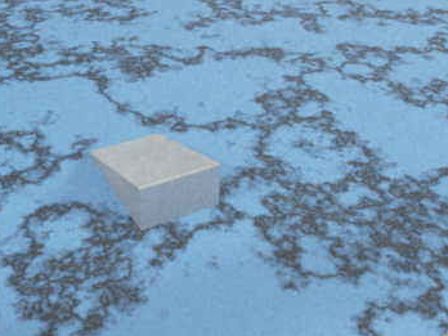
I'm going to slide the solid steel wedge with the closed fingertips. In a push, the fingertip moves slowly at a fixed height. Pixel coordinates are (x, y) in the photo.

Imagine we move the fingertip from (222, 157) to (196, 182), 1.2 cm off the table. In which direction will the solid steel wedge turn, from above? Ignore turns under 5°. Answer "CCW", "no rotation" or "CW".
CW
